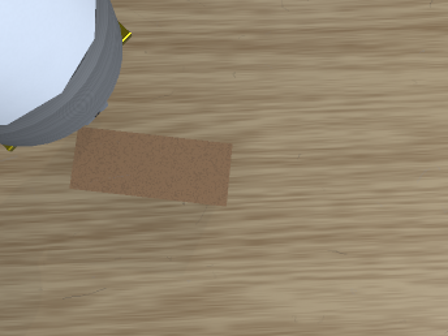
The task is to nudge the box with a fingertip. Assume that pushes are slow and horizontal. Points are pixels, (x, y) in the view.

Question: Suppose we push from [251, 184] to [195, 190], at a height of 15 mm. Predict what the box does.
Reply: It slides, and turns clockwise by about 20° (seen from above).
